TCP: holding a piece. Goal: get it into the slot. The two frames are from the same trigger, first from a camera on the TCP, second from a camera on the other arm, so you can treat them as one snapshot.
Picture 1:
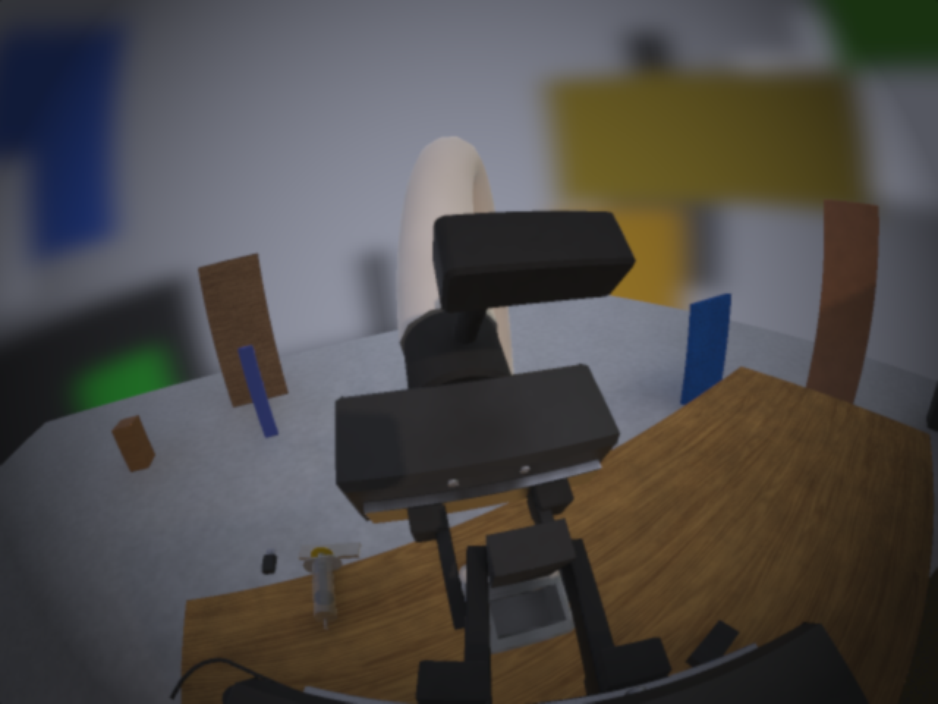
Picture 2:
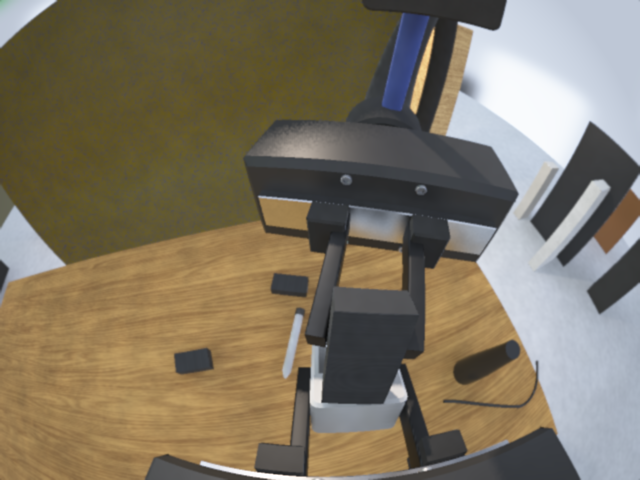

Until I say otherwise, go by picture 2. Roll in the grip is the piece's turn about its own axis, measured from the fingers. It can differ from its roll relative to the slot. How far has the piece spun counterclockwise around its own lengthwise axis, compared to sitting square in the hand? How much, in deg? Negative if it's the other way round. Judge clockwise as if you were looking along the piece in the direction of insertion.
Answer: 9.3
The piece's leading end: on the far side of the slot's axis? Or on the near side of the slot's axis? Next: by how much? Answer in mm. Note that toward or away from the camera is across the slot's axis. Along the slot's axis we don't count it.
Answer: 20 mm to the near side
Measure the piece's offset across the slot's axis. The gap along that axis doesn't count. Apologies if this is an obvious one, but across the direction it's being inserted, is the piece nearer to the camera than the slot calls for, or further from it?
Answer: nearer
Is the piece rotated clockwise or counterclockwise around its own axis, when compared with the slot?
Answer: clockwise
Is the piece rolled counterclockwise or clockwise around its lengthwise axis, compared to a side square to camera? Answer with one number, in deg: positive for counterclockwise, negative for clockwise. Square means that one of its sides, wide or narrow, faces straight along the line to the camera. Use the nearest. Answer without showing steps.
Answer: 14.9
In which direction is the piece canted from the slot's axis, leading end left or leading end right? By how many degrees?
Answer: 4.0° left
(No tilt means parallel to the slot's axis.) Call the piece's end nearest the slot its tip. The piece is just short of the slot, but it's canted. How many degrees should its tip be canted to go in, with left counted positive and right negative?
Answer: -4.0°
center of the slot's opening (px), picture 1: [527, 611]
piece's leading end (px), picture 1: [517, 567]
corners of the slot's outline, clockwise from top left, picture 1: [488, 600], [555, 583], [566, 620], [498, 639]
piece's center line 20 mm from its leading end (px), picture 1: [522, 560]
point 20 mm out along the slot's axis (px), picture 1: [537, 609]
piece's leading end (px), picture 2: [352, 391]
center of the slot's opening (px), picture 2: [349, 359]
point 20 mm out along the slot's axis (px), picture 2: [352, 329]
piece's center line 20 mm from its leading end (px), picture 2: [360, 362]
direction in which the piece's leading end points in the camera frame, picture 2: [-0.07, 0.93, 0.35]
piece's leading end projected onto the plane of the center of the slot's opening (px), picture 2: [351, 392]
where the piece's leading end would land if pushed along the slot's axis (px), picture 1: [517, 567]
